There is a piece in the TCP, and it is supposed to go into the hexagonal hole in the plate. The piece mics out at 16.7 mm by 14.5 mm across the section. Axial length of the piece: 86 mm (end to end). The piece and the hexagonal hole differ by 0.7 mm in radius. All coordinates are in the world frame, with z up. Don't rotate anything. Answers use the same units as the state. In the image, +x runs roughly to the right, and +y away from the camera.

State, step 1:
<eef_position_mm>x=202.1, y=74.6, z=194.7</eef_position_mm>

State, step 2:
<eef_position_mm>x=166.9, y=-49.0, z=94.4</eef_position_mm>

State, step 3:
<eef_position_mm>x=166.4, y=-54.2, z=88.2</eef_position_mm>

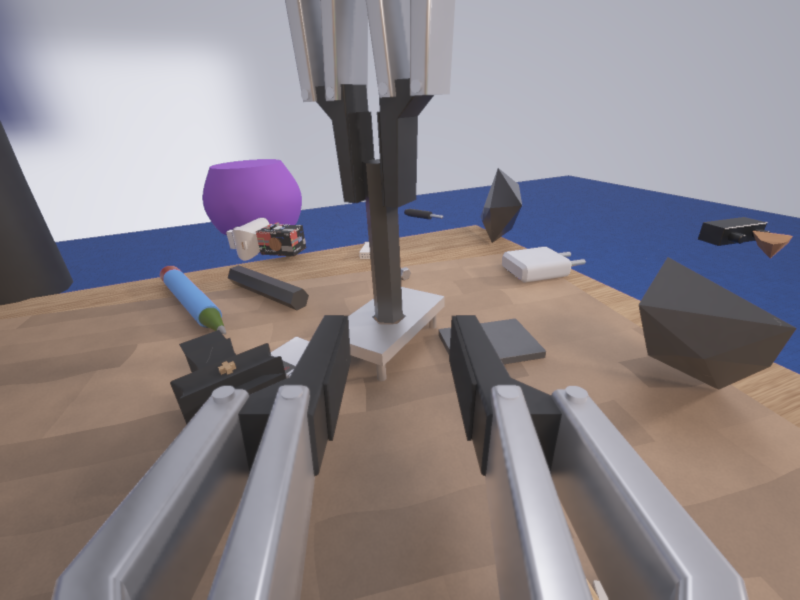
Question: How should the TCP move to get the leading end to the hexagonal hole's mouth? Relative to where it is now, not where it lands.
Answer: x=0.0, y=0.2, z=-0.2
